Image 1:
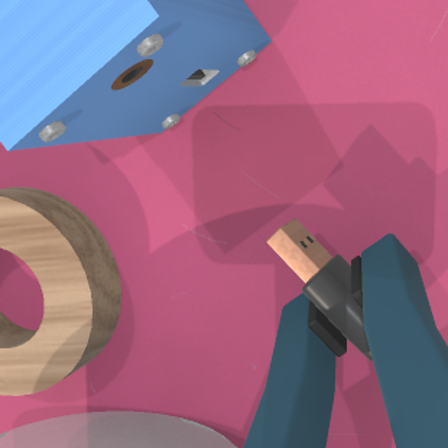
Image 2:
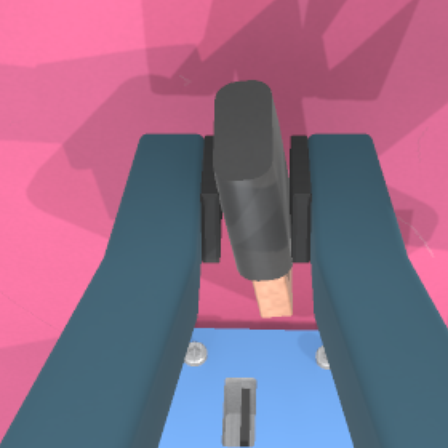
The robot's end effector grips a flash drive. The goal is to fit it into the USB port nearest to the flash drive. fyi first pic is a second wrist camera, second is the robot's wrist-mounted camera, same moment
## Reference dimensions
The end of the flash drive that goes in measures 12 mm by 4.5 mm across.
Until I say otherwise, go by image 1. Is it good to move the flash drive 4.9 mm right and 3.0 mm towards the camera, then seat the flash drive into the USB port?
Not yet. Swing the flash drive's rear end 8° left and 3° away from the camera, pivoting on its leading end. Then make that move, and slide it straight in.

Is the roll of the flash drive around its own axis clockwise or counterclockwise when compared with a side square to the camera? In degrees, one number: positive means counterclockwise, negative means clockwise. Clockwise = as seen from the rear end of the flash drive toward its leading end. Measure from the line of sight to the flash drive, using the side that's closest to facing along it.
19

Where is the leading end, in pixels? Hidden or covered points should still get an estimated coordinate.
x=281, y=229

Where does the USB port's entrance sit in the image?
x=200, y=77

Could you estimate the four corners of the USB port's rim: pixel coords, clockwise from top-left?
x=178, y=85, x=198, y=68, x=220, y=70, x=202, y=86

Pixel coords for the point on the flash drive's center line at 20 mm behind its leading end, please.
x=345, y=297

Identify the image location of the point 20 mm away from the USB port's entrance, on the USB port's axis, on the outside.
x=259, y=159

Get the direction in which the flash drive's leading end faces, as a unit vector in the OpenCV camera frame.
[-0.69, -0.73, -0.06]

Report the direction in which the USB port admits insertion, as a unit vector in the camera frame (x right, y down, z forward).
[-0.58, -0.81, -0.10]

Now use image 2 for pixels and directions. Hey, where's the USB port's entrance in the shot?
x=239, y=411

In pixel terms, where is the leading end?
x=276, y=282

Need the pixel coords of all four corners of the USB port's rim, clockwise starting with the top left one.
x=224, y=377, x=256, y=377, x=254, y=447, x=221, y=446

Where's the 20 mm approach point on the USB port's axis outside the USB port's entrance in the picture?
x=238, y=344

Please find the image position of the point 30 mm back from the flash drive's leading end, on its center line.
x=246, y=143

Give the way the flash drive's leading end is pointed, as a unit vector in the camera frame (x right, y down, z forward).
[0.14, 0.63, 0.77]

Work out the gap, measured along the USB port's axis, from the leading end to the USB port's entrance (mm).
34.2 mm

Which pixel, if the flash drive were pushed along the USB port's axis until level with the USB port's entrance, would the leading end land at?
x=273, y=404

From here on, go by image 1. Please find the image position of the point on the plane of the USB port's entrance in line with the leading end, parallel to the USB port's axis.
x=183, y=94

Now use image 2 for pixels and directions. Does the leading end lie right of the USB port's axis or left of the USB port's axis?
right
